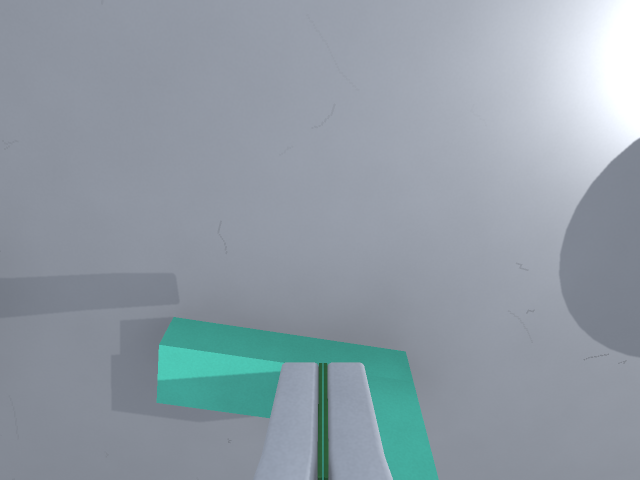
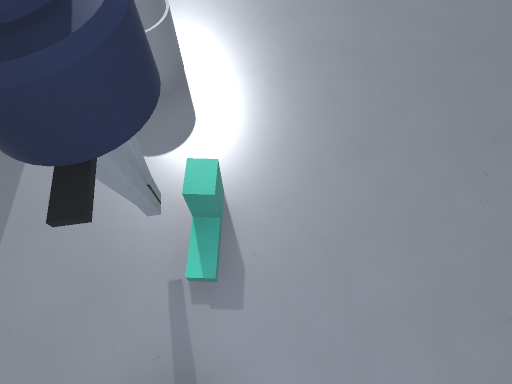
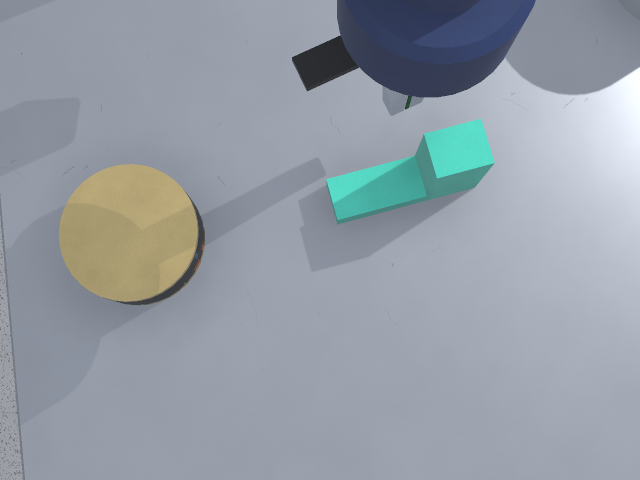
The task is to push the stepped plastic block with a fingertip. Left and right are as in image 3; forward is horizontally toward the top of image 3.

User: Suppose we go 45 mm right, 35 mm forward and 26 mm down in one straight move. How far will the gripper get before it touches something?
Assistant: All the way
